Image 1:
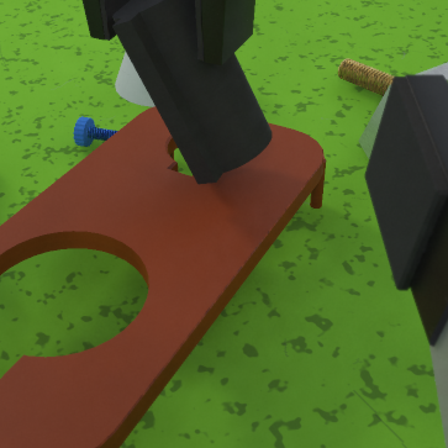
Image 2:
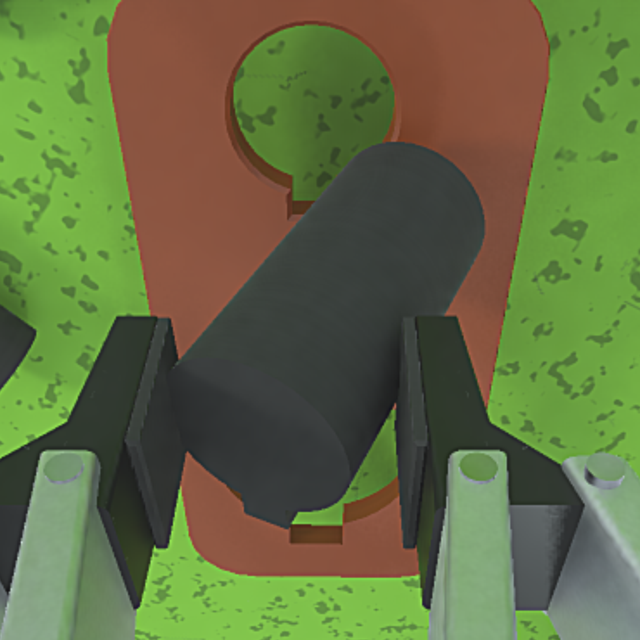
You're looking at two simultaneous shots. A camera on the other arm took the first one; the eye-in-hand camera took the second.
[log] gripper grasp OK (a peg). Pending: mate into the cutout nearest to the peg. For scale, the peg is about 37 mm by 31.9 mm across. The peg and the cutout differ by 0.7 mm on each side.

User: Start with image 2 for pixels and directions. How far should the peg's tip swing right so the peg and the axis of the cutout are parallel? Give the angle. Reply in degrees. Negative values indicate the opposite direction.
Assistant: -25

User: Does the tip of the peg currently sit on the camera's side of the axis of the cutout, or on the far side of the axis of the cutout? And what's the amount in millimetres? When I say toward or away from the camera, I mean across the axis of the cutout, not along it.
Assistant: far side, 16.8 mm

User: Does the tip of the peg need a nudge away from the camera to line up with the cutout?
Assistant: no

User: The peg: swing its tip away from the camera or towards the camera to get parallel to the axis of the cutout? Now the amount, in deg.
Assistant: away, 5°

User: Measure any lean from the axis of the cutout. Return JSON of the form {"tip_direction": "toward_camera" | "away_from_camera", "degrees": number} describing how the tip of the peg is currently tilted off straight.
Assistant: {"tip_direction": "toward_camera", "degrees": 5}

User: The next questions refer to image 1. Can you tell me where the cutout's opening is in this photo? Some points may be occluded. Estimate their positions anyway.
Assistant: (207, 144)

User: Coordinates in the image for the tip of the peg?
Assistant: (232, 149)

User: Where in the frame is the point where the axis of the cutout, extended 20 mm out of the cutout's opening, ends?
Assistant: (207, 101)

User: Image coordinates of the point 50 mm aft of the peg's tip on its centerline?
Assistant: (172, 31)

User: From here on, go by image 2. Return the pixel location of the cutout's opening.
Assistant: (313, 116)

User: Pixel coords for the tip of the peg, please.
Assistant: (408, 217)

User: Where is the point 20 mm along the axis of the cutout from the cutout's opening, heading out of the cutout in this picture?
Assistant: (310, 157)

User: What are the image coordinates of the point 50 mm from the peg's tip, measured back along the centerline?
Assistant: (296, 378)

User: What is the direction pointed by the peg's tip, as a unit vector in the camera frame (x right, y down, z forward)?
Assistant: [0.41, -0.67, 0.61]

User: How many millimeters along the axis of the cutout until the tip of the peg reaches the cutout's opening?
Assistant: 12.2 mm

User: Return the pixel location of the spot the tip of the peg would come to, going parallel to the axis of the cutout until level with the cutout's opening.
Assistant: (404, 190)

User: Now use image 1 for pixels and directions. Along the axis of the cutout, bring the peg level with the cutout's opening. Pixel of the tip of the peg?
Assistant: (232, 176)

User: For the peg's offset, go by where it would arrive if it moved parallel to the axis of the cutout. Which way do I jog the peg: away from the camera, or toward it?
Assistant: away

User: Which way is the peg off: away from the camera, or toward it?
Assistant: toward

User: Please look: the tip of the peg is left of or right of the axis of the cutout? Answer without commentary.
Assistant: right

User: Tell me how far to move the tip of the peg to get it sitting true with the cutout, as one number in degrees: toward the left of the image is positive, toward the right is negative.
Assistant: 25°

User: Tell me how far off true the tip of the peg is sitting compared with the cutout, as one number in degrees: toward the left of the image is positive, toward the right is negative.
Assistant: -25°

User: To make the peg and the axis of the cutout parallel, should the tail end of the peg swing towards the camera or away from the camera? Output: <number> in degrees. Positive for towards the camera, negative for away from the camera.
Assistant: +6

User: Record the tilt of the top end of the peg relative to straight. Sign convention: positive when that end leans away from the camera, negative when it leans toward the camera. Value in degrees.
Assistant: 6°
